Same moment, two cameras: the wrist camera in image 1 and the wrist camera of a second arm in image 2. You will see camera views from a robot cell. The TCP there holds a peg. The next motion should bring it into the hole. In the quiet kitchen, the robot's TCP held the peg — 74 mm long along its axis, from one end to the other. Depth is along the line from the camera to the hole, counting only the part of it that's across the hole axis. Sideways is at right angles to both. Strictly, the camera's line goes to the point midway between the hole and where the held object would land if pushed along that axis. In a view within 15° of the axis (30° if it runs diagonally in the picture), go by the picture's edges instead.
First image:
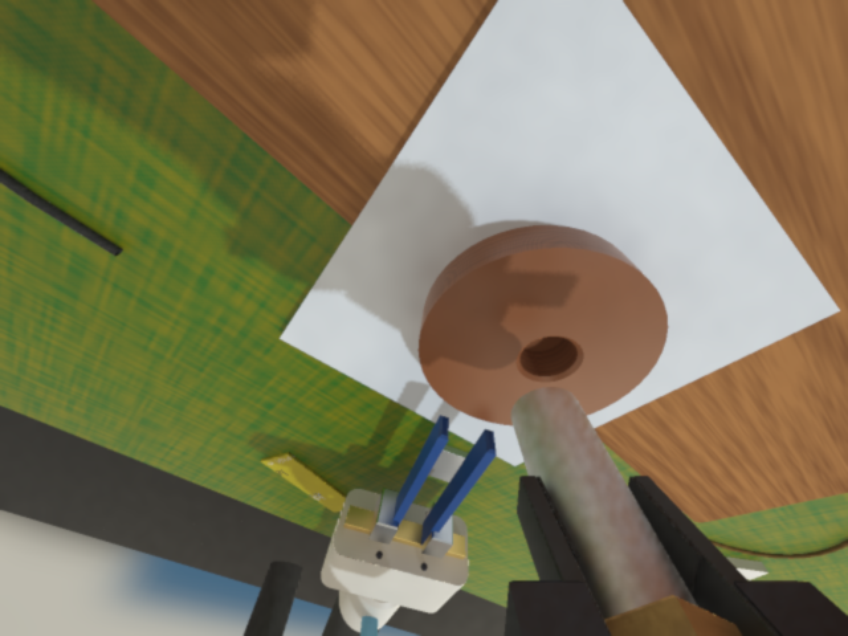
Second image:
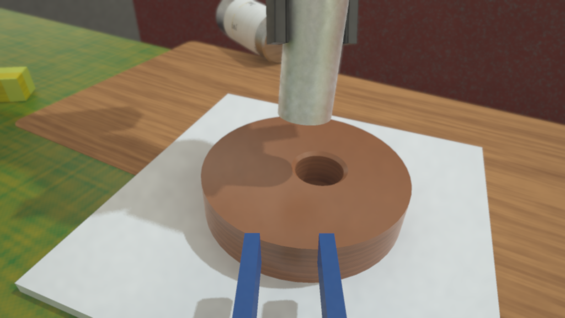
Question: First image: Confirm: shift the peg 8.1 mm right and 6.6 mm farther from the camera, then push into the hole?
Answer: No. Swing the peg's rear end 7.1° left and 4.4° farther from the camera, pivoting on its tip. Then make that move, and guide it straight in.
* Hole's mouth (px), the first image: (549, 360)
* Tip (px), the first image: (544, 412)
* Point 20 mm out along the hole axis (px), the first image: (560, 393)
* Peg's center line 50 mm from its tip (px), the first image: (610, 563)
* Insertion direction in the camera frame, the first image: [0.08, -0.60, 0.80]
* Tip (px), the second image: (304, 114)
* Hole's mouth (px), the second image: (319, 167)
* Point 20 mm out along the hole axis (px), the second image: (323, 136)
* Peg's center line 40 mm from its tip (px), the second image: (314, 28)
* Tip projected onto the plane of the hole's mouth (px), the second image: (300, 167)
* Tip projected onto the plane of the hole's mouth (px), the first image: (528, 354)
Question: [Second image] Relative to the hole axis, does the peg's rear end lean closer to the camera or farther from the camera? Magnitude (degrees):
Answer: Farther, 8.2°
